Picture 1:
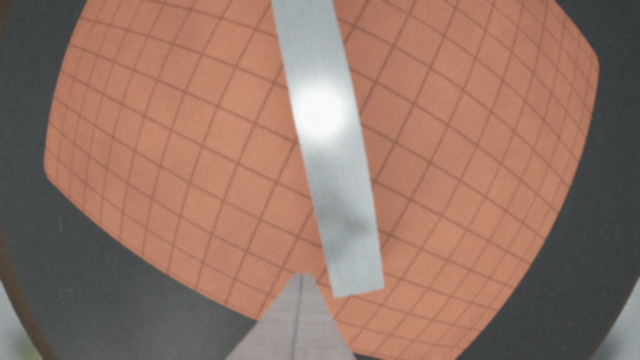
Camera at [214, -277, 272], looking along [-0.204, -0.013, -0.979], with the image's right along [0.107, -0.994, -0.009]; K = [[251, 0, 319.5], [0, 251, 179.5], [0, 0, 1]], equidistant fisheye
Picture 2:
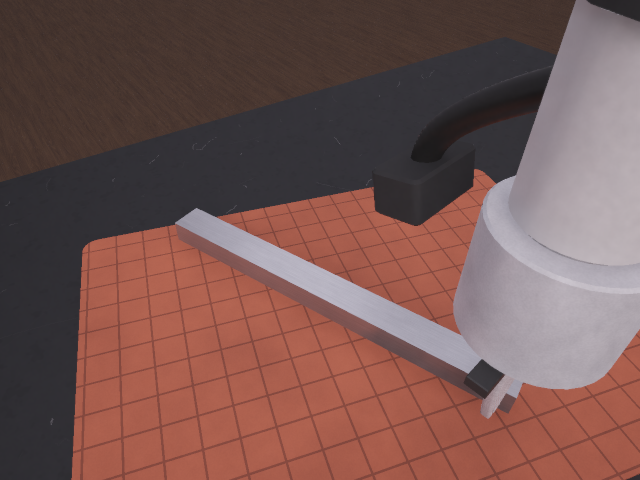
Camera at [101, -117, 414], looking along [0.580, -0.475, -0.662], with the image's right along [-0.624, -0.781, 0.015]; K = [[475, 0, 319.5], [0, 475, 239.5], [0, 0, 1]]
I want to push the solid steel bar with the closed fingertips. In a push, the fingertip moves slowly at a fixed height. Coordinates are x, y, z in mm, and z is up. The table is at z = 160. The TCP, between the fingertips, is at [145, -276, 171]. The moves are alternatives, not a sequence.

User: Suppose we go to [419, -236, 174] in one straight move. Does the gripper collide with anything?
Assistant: Yes

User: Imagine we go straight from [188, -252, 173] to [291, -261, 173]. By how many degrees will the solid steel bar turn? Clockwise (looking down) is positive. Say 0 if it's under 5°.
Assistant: 0

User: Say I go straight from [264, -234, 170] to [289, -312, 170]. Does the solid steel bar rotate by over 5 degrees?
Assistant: Yes.

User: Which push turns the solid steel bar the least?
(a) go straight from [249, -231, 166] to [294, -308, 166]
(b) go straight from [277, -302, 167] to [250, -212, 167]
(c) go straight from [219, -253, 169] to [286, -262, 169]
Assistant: (c)

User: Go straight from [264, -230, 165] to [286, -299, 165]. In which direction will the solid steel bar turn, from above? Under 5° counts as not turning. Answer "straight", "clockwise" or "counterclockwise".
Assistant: clockwise
